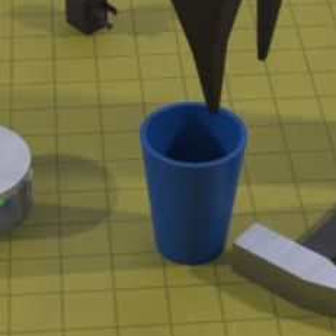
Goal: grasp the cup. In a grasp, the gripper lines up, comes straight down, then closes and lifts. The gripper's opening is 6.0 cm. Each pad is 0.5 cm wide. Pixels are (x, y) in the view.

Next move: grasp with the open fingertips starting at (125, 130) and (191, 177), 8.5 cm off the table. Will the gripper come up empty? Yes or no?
Yes
